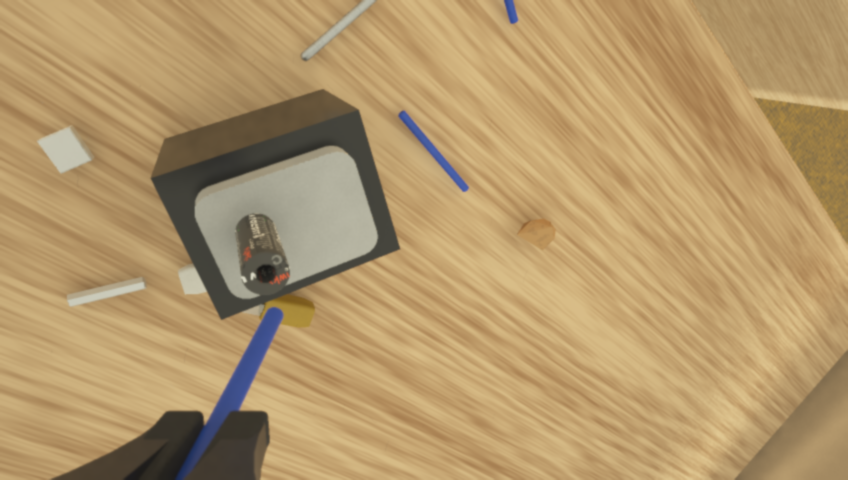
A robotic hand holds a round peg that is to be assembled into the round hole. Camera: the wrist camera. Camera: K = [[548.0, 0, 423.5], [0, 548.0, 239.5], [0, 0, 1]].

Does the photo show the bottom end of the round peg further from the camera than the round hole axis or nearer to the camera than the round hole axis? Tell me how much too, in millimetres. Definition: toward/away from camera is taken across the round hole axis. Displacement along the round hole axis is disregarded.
1 mm further

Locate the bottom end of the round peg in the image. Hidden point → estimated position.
[275, 313]

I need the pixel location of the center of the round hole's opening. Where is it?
[266, 274]

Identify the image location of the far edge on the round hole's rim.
[268, 283]

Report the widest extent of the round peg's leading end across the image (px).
13

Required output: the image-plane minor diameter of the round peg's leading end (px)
11

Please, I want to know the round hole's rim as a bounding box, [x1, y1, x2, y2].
[255, 264, 276, 283]

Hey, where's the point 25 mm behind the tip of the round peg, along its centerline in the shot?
[250, 362]

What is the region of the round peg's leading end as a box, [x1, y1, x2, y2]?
[269, 308, 281, 319]

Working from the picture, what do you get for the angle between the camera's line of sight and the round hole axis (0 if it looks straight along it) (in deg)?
24

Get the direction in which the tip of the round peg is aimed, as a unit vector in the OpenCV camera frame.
[0.00, -0.37, 0.93]

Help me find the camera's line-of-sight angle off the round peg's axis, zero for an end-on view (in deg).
33

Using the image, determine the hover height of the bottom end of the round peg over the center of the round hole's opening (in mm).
27

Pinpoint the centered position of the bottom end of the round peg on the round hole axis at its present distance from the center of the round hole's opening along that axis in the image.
[274, 311]

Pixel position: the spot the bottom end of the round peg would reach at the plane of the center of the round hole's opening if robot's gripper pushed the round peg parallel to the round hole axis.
[266, 276]
